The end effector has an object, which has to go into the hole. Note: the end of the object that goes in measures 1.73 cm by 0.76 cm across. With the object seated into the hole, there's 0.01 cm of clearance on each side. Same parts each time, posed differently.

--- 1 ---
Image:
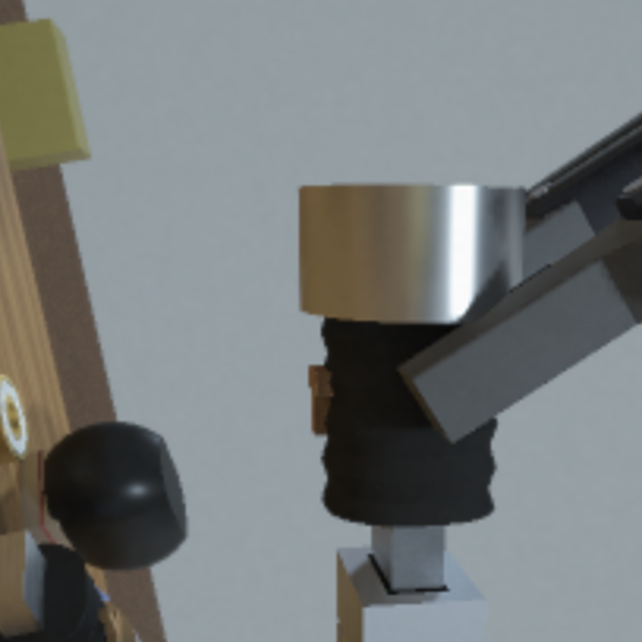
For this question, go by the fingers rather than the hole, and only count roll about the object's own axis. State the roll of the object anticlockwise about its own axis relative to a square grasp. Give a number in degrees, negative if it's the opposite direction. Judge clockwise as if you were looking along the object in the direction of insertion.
0
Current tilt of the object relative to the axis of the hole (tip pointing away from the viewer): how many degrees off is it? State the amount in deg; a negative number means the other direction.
0
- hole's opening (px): (406, 571)
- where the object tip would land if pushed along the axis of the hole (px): (406, 571)
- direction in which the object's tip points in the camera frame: [-0.01, 0.97, 0.25]

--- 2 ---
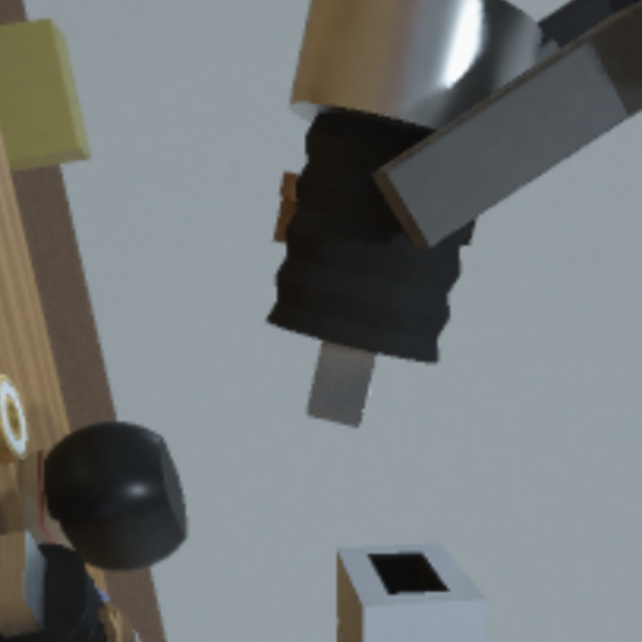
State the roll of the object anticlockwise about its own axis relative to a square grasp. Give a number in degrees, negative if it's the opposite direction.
-12
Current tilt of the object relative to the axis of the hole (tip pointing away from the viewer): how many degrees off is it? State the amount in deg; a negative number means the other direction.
-2
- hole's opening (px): (406, 571)
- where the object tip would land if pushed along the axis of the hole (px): (337, 574)
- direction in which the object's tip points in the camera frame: [-0.24, 0.95, 0.20]

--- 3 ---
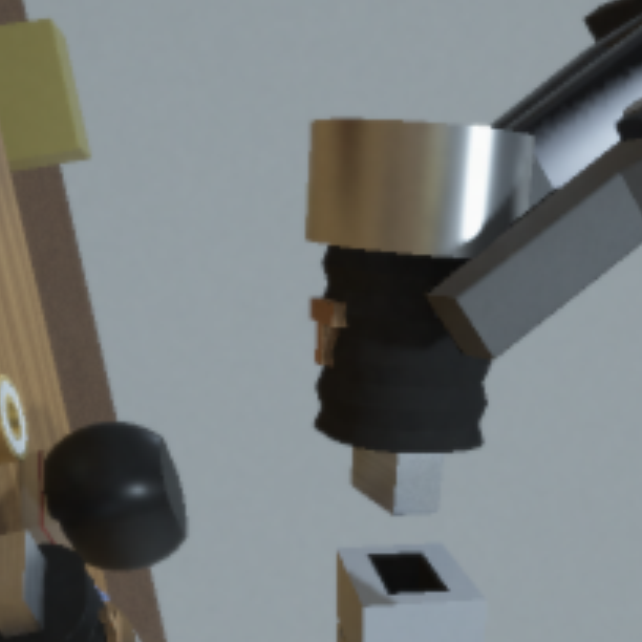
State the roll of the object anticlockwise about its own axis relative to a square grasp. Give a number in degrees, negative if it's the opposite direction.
3
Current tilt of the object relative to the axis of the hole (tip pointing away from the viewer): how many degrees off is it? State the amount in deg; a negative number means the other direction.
1
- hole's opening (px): (406, 571)
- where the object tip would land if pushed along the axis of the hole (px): (392, 551)
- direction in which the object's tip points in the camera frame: [-0.08, 0.96, 0.27]

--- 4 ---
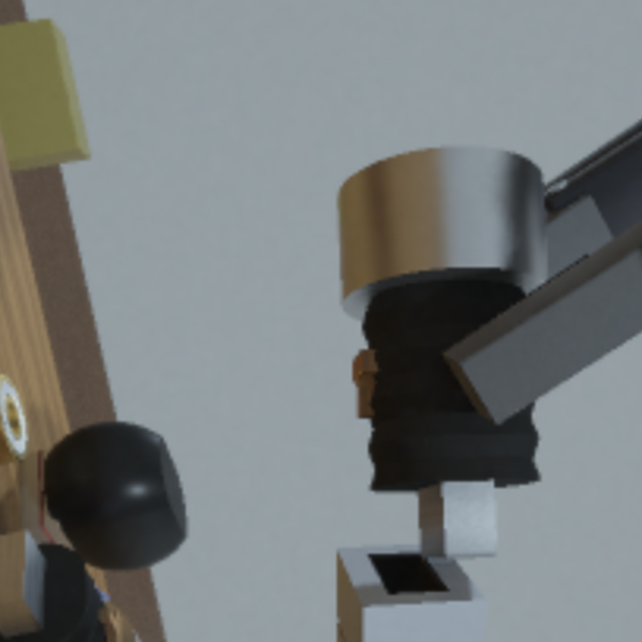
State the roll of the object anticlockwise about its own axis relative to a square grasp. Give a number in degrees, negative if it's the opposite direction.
0
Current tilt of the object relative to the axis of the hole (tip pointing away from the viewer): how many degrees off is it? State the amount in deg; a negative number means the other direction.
-18
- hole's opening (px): (406, 571)
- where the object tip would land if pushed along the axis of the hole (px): (456, 575)
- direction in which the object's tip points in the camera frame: [0.05, 1.00, -0.06]

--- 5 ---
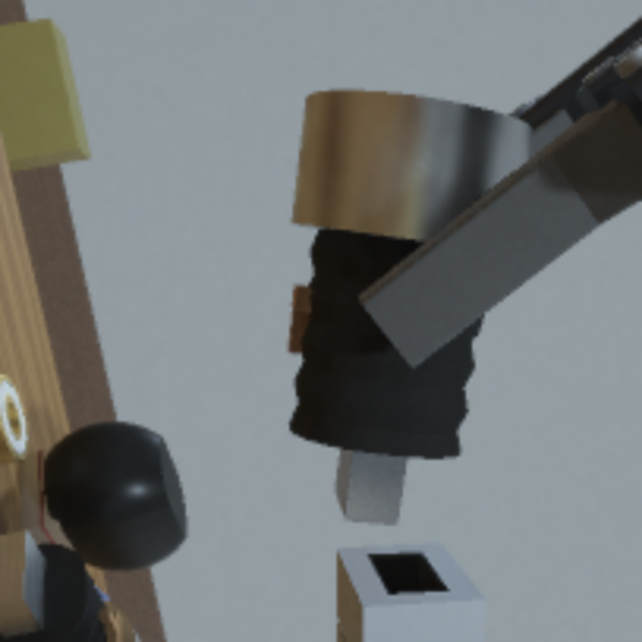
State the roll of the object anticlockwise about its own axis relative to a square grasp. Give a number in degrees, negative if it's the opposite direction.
4
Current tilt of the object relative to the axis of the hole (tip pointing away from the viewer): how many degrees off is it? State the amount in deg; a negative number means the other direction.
-2
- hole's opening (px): (406, 571)
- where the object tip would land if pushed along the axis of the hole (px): (364, 574)
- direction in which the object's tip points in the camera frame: [-0.14, 0.97, 0.21]

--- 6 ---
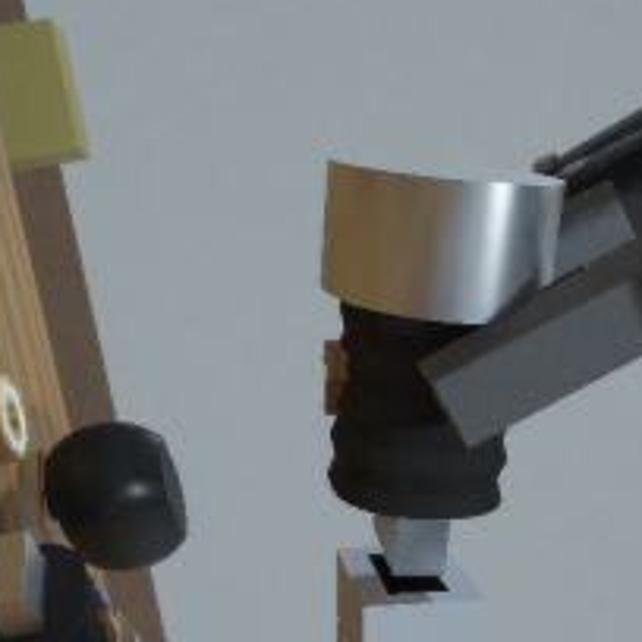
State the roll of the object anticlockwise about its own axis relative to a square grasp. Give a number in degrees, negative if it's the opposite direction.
0
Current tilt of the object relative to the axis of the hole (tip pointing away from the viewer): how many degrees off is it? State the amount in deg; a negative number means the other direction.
6
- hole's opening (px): (406, 571)
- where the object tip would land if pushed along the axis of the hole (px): (406, 571)
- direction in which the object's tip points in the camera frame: [-0.09, 0.93, 0.35]

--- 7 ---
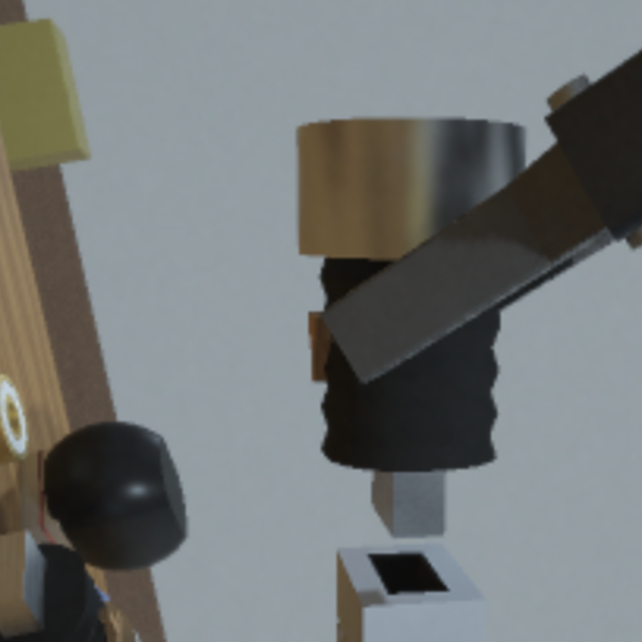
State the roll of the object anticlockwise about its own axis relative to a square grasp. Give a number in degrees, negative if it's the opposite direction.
27
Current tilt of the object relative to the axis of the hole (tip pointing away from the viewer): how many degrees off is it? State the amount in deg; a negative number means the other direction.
0
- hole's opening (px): (406, 571)
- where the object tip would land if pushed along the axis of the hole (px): (406, 571)
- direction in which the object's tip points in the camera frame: [-0.01, 0.97, 0.25]

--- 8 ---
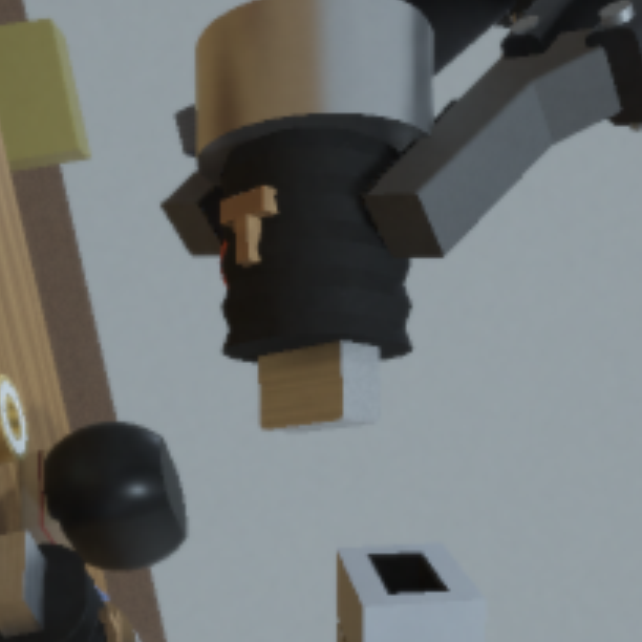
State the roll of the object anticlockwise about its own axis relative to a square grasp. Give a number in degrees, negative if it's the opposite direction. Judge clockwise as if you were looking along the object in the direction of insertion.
-1
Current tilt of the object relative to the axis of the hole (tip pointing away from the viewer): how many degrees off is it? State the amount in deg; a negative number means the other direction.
-17
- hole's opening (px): (406, 571)
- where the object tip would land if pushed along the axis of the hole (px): (320, 575)
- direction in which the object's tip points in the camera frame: [0.02, 1.00, -0.04]
